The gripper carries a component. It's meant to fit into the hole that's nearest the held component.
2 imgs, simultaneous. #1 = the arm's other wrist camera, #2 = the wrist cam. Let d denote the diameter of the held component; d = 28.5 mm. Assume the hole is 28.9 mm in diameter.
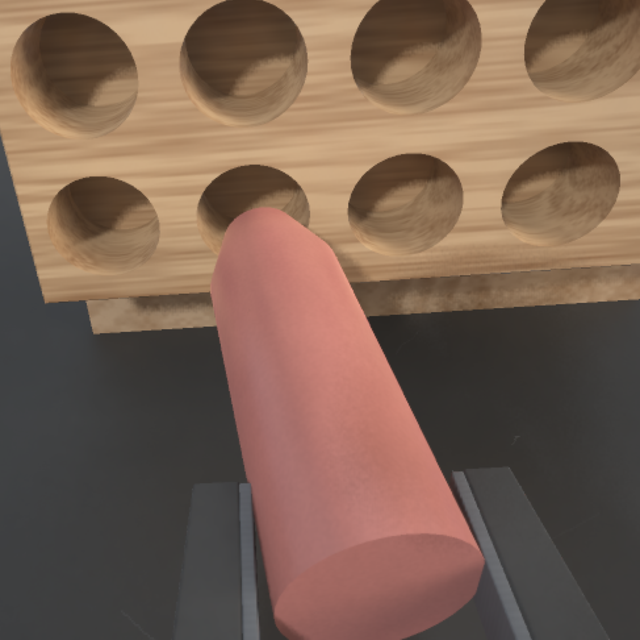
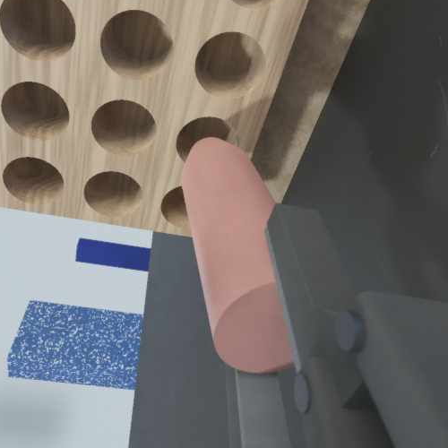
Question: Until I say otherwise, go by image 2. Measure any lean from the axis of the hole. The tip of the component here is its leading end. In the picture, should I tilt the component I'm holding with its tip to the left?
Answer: No

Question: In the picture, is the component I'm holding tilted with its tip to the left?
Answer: Yes

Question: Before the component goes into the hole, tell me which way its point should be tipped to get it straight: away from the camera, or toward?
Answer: Toward

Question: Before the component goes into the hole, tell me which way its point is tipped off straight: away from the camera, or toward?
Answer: Away

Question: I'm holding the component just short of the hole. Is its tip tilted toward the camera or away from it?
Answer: Away from the camera.

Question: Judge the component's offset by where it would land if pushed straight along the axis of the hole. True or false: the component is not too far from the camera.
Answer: True

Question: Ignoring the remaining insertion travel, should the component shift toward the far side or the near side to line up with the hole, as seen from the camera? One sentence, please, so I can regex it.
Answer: It should shift toward the far side.
